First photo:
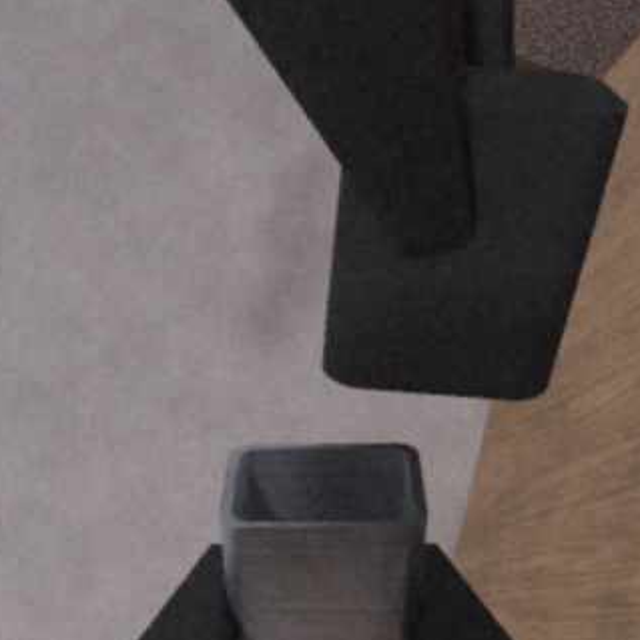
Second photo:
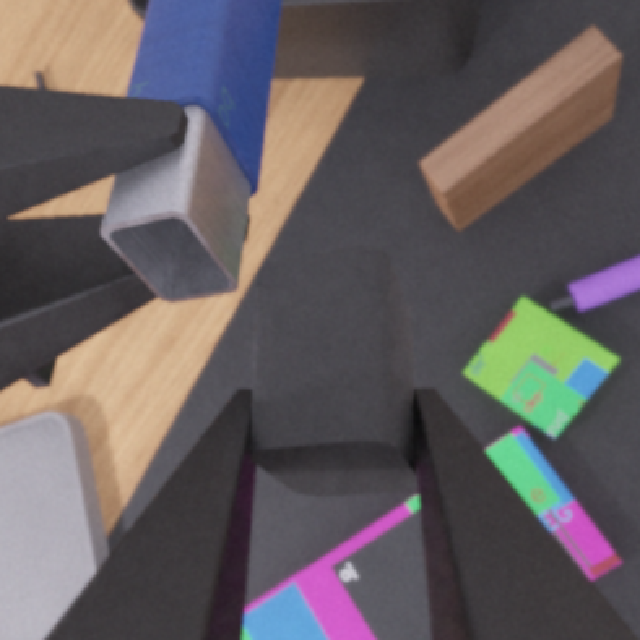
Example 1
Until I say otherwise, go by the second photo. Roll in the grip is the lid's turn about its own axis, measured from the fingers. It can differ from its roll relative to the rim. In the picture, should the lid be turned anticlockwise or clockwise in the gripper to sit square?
clockwise
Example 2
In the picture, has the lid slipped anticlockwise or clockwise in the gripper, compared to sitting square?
anticlockwise
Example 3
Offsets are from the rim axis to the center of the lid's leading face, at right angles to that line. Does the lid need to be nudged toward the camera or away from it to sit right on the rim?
Toward it
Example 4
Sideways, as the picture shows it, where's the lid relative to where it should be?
Too far right
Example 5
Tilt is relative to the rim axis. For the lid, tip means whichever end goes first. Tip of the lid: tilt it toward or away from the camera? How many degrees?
Away, 4°
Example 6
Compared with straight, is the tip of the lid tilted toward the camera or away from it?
The tip is tilted 4° toward the camera.
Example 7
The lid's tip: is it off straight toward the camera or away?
Toward, by 4°.
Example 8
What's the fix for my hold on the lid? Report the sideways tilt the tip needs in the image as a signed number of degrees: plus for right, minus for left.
3°
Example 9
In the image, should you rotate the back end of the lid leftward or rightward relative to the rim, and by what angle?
Leftward, 3°
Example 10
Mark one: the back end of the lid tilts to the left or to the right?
right
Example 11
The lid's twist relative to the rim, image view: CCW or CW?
CW
